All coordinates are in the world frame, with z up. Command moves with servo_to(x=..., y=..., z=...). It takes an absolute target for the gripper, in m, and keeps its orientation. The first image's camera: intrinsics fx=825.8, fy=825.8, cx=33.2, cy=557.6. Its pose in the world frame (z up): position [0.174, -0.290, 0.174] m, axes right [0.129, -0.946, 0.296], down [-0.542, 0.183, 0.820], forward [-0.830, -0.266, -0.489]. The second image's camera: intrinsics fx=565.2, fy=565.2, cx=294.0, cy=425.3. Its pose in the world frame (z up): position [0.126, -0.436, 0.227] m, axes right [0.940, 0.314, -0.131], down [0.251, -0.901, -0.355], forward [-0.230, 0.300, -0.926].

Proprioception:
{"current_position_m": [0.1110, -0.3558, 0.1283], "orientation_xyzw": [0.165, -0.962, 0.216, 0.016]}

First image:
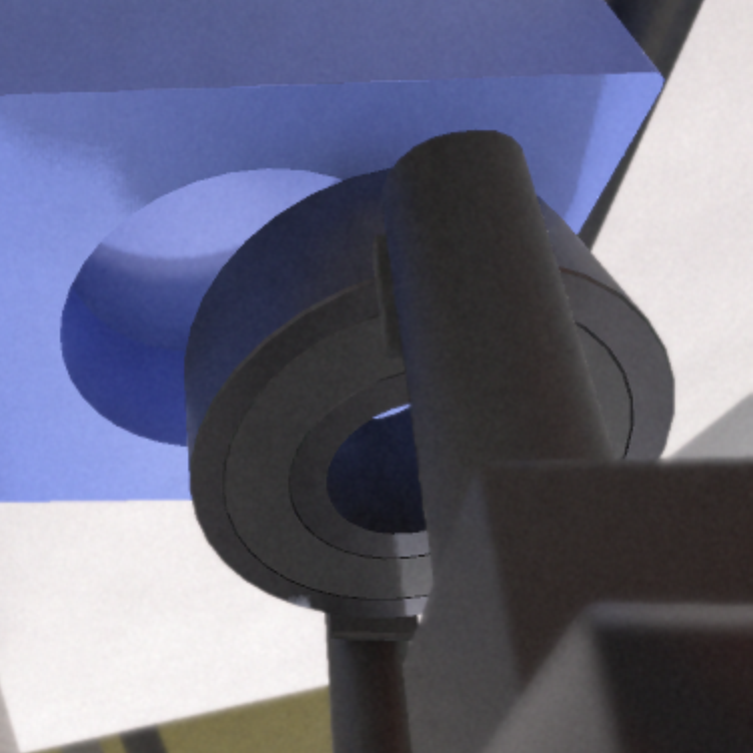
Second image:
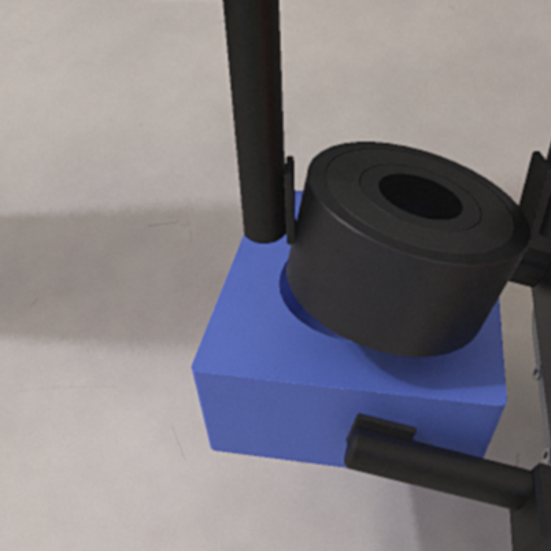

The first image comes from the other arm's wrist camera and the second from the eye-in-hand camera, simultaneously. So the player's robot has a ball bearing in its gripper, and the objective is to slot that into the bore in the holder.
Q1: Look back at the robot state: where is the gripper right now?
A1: [0.1110, -0.3558, 0.1283]
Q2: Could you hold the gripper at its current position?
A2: servo_to(x=0.1110, y=-0.3558, z=0.1283)
